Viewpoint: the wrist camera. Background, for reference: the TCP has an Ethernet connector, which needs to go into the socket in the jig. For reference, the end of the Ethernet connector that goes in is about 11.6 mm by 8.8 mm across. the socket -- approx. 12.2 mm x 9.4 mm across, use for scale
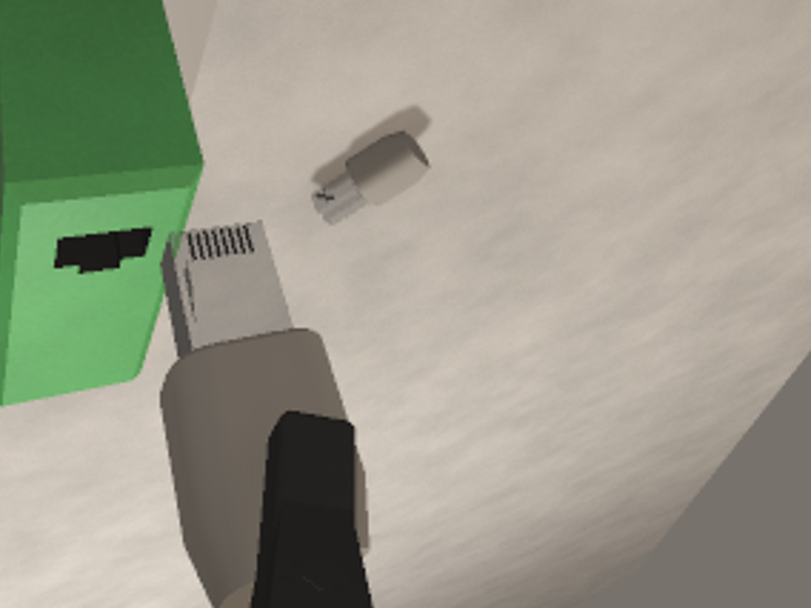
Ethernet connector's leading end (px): (210, 241)
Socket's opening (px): (103, 247)
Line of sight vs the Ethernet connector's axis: 61 degrees
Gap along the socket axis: 7.9 mm
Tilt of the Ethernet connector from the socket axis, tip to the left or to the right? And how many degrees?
0 degrees
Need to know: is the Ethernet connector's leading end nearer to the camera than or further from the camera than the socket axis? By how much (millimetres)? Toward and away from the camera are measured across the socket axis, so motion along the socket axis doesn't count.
8.5 mm nearer
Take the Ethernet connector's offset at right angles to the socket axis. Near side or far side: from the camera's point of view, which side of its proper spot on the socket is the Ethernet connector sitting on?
Near side
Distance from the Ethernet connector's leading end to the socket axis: 15.6 mm
